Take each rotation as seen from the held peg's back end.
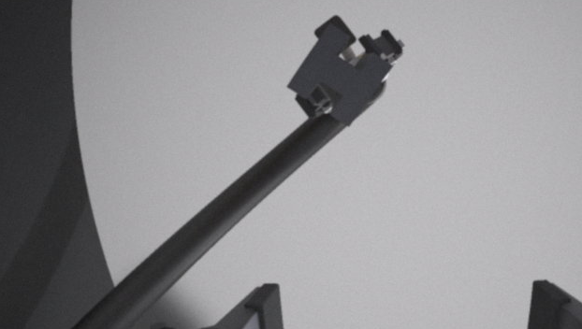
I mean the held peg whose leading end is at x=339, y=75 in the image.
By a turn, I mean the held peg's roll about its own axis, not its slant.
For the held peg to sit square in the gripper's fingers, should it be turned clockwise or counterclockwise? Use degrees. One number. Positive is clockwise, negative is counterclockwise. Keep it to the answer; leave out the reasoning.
-18.1
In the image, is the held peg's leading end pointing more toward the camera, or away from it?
toward
